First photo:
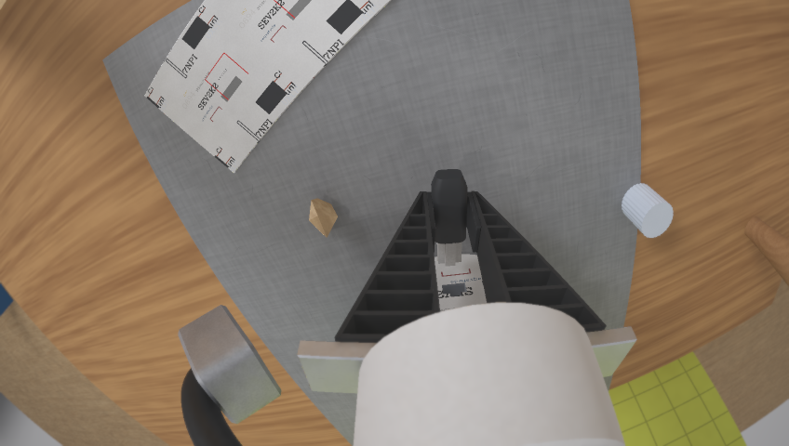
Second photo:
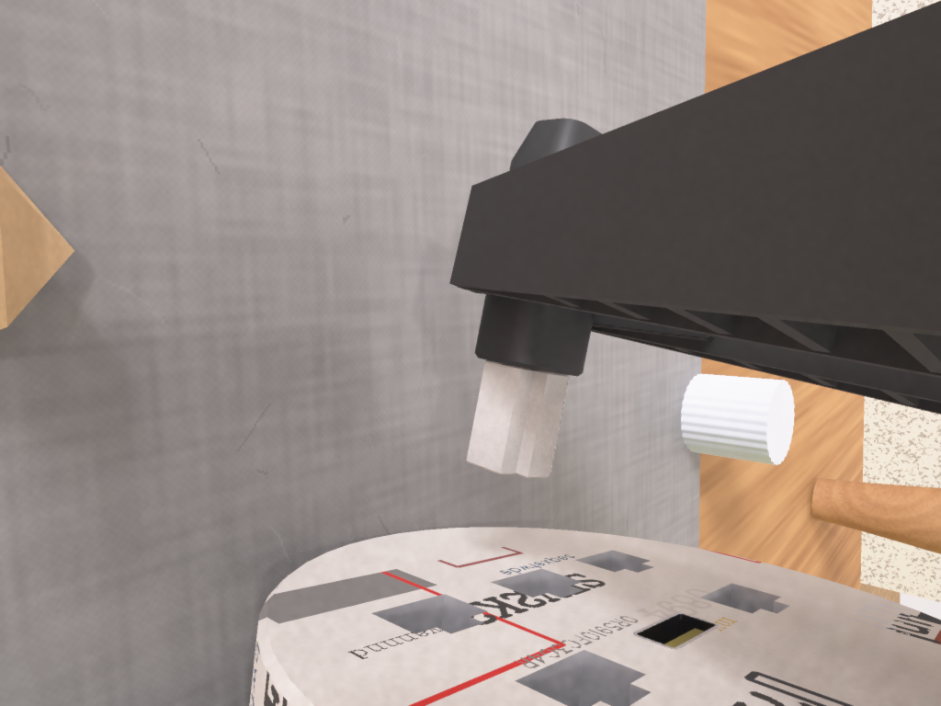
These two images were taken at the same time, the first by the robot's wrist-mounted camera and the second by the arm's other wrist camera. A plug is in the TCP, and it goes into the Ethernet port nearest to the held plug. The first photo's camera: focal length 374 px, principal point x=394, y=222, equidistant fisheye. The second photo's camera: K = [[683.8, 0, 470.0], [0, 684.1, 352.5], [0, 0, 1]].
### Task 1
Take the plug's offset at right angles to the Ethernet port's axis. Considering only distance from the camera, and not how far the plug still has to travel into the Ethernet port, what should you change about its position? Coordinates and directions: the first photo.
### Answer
Move it closer to the camera

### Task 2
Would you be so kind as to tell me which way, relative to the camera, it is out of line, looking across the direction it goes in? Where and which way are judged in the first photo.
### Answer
Away from the camera

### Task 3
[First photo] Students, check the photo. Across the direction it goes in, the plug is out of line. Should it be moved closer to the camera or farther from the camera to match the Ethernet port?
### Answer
Closer

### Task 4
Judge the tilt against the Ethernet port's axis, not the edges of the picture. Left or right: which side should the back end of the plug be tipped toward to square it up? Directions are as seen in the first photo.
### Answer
Left

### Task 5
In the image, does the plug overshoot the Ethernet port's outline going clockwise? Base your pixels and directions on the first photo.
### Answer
Yes.

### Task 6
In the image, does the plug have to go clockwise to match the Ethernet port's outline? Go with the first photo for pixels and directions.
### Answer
No.

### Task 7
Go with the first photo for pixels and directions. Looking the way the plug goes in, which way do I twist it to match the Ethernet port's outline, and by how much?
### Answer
Counterclockwise, 2°

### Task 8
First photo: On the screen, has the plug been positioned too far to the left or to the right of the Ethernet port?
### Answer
It has been positioned too far to the left.

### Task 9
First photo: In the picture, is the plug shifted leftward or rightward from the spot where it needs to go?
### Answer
It's shifted leftward.

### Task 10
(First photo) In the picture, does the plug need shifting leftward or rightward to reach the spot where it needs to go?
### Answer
It needs shifting rightward.

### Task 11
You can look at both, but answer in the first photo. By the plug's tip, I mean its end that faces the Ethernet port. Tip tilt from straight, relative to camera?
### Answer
6° away from the camera.

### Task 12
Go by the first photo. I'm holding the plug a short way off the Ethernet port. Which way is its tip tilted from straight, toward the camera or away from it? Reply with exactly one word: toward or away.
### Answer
away

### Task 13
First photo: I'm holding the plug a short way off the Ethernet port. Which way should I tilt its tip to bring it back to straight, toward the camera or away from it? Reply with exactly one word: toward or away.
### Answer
toward
